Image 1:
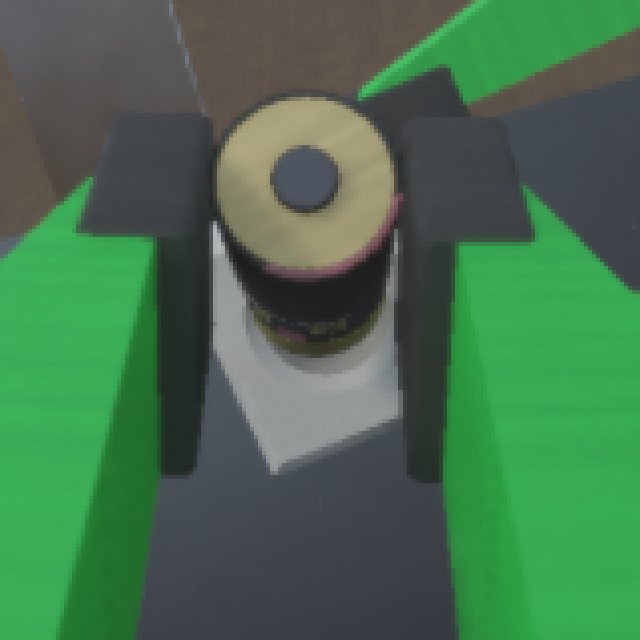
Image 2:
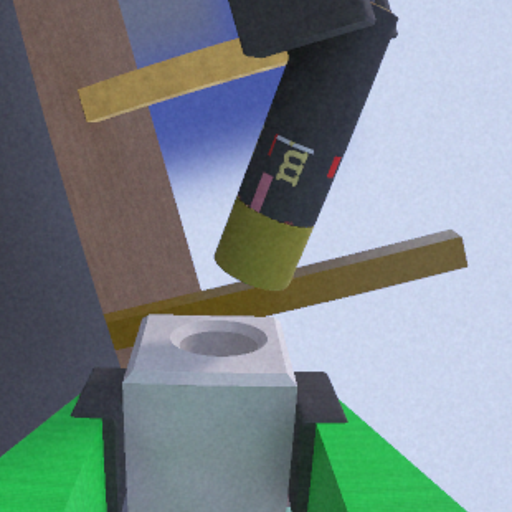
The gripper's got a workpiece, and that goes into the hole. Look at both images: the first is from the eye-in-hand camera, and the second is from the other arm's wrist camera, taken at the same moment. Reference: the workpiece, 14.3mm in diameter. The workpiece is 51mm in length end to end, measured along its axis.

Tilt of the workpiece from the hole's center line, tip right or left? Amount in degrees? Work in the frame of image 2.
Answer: left, 19°
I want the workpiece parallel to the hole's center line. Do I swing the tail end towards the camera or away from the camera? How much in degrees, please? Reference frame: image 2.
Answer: away, 7°
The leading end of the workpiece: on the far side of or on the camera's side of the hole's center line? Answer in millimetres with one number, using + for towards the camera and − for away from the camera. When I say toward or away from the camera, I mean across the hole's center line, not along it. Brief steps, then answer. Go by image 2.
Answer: Tip at (251, 271), hole at (218, 337)
Gap along the axis ≈ 13.2 mm
Pushed straight in, it lands at (248, 340)
Its miss has a component of 2.4 px towards the camera
Scale that way ≈ 2.02 px/mm
Offset = 2.4 / 2.02 = 1.2 mm
So: 1.2
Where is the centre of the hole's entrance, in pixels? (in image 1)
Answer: (325, 315)
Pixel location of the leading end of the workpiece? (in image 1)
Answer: (316, 290)
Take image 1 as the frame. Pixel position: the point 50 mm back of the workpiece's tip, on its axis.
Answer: (305, 182)
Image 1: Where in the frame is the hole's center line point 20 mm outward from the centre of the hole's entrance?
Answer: (324, 356)
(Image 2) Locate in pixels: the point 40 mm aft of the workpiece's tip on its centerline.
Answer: (336, 56)
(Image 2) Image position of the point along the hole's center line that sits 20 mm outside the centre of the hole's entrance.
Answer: (221, 231)
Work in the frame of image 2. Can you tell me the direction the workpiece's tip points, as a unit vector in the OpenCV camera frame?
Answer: [-0.32, 0.87, 0.38]
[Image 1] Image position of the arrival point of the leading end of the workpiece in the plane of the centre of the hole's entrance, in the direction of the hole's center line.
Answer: (317, 268)
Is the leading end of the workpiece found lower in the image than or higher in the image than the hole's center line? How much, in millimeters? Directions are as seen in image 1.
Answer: higher, 5.5 mm
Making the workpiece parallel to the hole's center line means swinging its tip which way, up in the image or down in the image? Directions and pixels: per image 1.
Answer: up
